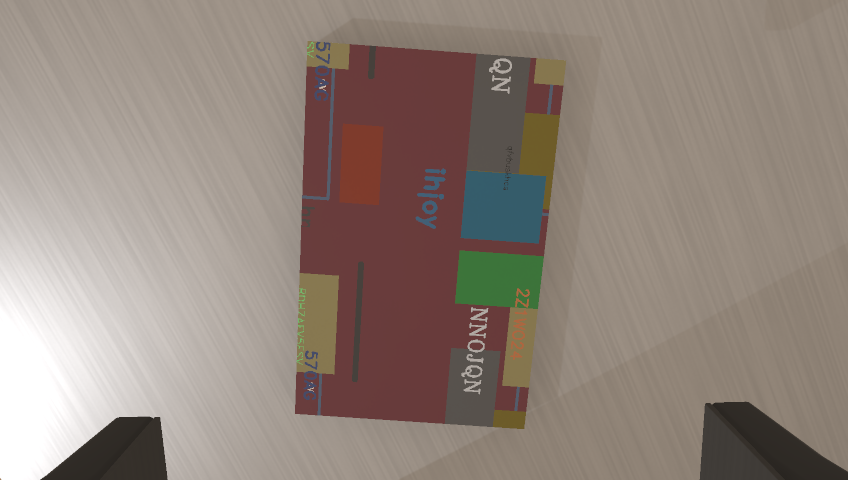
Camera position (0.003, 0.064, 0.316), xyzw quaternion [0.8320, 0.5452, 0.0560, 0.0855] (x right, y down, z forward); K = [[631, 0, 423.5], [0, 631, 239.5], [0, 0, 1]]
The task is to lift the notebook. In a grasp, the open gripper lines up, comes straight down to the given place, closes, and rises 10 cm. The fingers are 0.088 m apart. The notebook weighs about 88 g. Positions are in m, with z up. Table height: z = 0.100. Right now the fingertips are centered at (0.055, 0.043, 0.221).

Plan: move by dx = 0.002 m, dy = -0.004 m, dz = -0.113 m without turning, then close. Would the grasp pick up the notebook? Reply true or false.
true
